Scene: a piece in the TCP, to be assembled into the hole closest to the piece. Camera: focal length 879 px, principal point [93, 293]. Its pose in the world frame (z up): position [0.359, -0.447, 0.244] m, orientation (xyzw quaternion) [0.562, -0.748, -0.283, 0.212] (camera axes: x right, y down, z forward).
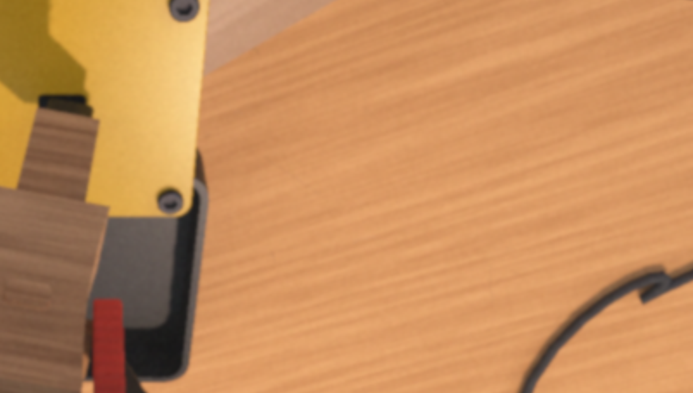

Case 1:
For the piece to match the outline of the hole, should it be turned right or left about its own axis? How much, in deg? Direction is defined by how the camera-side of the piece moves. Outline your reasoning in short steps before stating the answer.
Across its tip, its midline runs from [49, 104] to [92, 112]
Matched to the hole, that would run from [48, 107] to [92, 110]
So it's rolled about 8° right
Answer: 8° left

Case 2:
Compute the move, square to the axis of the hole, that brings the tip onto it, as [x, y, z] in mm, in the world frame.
[0.7, 1.9, 0.0]

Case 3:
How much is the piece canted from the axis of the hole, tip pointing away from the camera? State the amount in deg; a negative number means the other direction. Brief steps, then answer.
If it were straight, the piece would be seen about 30° from end-on
It's seen about 38° from end-on
Its tail end leans 38 - 30 = 8° away from the camera, so its tip points towards the camera
Answer: -8

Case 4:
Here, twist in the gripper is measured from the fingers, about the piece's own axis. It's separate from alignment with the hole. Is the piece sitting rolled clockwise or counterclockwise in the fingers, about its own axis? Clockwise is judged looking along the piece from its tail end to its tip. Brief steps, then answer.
Across its tip, its midline runs from [49, 104] to [92, 112]
Square in the fingers, that would run from [48, 107] to [92, 110]
So it's rolled about 8° clockwise
Answer: Clockwise

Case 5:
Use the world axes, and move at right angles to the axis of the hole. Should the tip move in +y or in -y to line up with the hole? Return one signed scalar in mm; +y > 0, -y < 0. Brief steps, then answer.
Move right ≈ -2.0 mm, along [-0.34, -0.94, 0.00]
Move away from the camera ≈ 0.0 mm, along [-0.94, 0.34, 0.00]
y: -2.0 × -0.94 + 0.0 × 0.34 = 1.9 mm
Answer: 1.9

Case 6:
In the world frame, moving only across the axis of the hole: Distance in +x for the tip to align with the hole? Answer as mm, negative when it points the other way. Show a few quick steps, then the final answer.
Move right ≈ -2.0 mm, along [-0.34, -0.94, 0.00]
Move away from the camera ≈ 0.0 mm, along [-0.94, 0.34, 0.00]
x: -2.0 × -0.34 + 0.0 × -0.94 = 0.7 mm
Answer: 0.7

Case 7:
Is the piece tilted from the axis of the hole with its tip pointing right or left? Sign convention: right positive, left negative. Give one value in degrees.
6

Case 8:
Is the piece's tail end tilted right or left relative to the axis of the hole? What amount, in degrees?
6° left

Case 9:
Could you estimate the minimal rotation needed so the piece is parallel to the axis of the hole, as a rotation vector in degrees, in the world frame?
[8, 5, 0]
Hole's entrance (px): [62, 103]
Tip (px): [70, 108]
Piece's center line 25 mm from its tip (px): [55, 180]
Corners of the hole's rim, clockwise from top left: [37, 94], [86, 94], [86, 112], [38, 112]
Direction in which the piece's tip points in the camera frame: [0.12, -0.75, 0.65]
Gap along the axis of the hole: 2.4 mm
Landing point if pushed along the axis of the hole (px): [70, 103]
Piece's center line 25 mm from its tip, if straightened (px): [68, 168]
